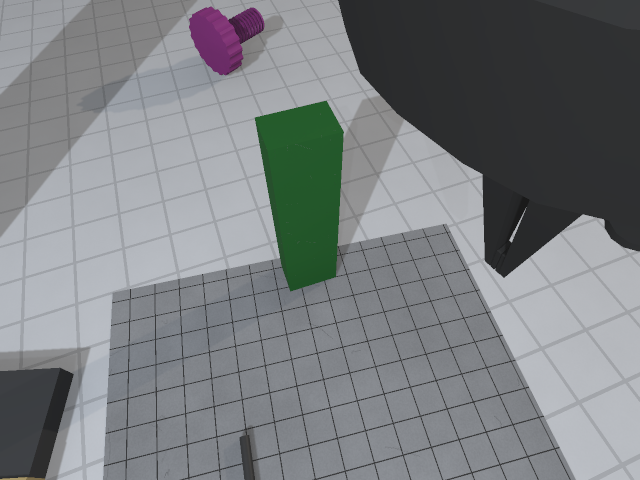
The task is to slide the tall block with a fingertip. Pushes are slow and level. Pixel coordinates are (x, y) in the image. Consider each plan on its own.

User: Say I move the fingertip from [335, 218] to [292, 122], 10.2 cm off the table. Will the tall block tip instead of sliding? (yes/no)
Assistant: yes

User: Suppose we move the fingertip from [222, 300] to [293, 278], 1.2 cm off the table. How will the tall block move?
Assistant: It slides, and turns counterclockwise by about 10° (seen from above).
